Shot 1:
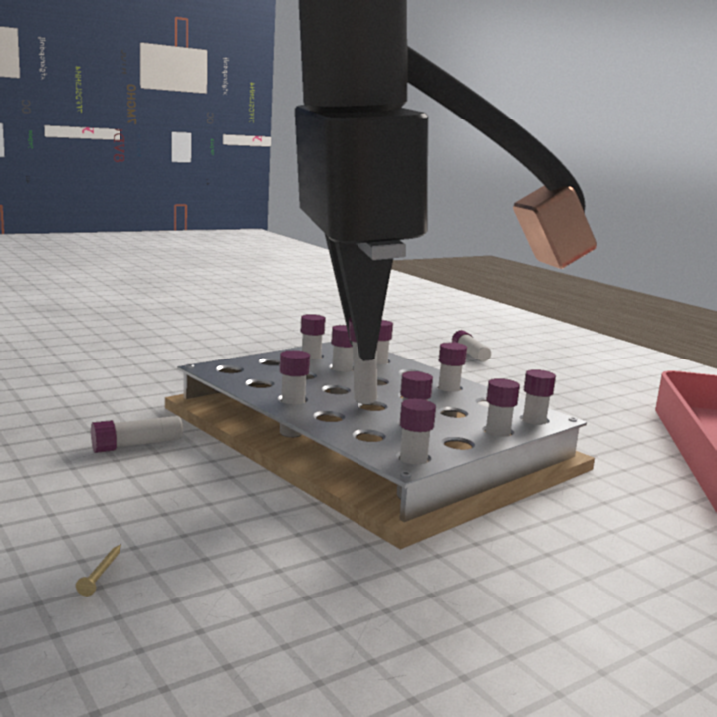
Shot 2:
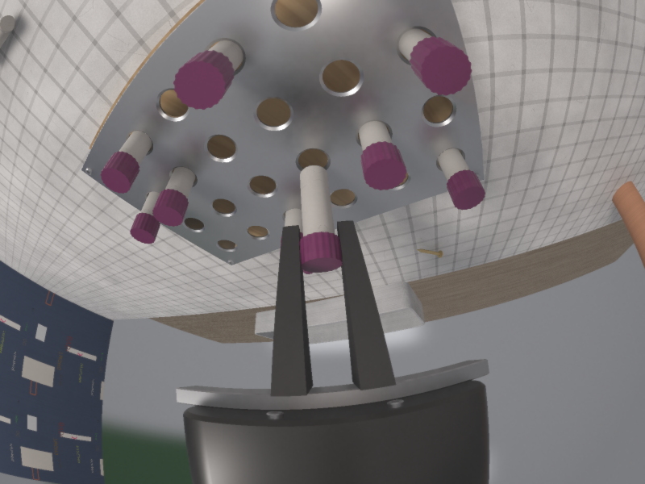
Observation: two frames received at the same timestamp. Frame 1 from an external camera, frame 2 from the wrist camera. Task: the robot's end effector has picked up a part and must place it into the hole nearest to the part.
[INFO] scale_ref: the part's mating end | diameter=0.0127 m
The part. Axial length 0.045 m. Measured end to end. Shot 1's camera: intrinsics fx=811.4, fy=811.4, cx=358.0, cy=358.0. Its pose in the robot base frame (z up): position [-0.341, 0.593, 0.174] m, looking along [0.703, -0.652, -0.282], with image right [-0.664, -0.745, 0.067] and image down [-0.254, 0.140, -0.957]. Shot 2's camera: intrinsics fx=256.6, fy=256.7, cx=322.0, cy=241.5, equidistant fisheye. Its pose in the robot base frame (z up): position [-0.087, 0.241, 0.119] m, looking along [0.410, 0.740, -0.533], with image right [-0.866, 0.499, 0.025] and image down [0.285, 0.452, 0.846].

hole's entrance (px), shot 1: (372, 406)
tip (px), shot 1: (365, 400)
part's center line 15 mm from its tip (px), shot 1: (365, 373)
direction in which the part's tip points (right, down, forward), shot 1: [0.03, 0.93, 0.36]
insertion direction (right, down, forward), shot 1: [-0.07, 0.96, 0.28]
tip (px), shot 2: (313, 173)
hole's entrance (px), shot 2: (313, 162)
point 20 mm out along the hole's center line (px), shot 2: (313, 193)
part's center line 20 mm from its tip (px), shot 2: (316, 209)
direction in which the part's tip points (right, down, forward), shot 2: [-0.09, -0.90, 0.44]
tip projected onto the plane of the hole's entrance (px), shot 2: (313, 168)
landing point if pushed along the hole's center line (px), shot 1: (365, 406)
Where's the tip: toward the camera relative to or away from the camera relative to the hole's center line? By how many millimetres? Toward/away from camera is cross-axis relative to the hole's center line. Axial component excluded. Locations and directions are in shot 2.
away, 4.1 mm
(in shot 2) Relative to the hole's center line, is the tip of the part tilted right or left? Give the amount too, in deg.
left, 4°
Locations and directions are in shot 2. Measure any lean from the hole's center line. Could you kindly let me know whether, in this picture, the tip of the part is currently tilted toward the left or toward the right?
The tip is tilted toward the left.
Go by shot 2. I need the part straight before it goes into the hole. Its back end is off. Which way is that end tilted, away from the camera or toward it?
Away from the camera.
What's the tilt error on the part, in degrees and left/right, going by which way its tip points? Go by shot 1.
5° right
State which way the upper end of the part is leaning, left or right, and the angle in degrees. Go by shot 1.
Left, 5 degrees
